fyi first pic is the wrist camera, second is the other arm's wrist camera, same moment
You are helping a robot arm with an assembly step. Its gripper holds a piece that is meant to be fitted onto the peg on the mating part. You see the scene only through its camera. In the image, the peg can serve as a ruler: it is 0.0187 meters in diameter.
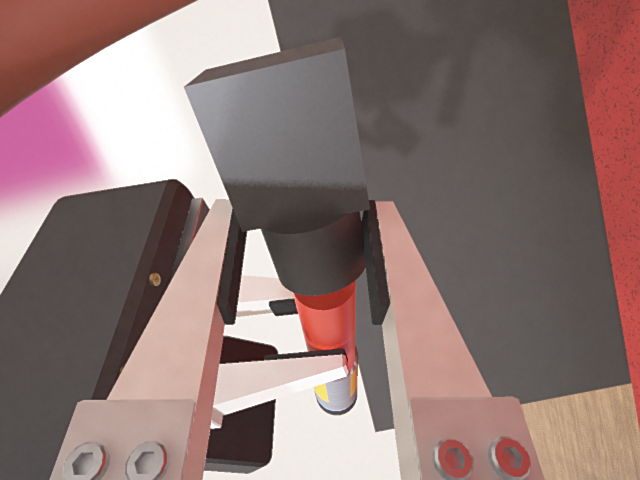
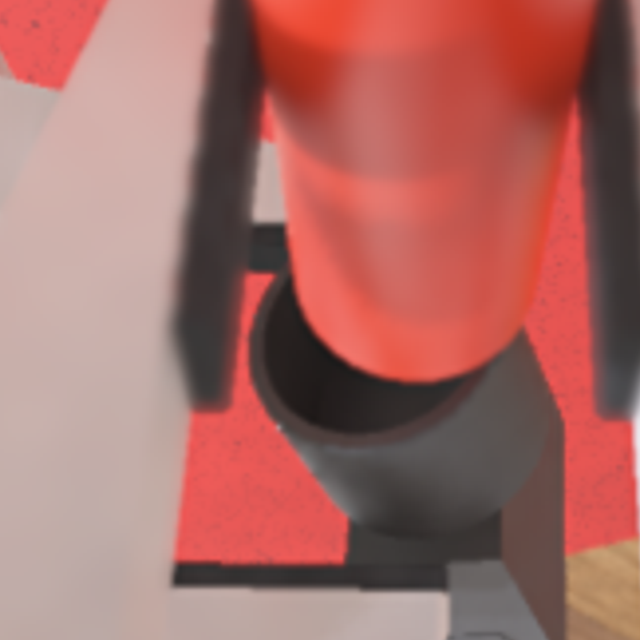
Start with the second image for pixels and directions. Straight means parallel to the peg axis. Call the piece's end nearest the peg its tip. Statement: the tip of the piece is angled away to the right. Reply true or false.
false
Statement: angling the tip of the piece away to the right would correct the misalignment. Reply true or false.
true
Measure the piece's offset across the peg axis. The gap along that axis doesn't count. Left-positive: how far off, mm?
3 mm
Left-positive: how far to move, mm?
-3 mm
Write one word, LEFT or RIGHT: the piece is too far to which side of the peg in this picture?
LEFT
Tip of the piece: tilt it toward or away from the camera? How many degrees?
Toward, 9°
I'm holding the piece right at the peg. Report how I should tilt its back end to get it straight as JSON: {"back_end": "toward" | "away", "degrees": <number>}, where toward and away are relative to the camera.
{"back_end": "away", "degrees": 9}
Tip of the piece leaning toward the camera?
No
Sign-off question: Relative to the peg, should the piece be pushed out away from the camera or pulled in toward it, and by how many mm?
In toward the camera, 1 mm
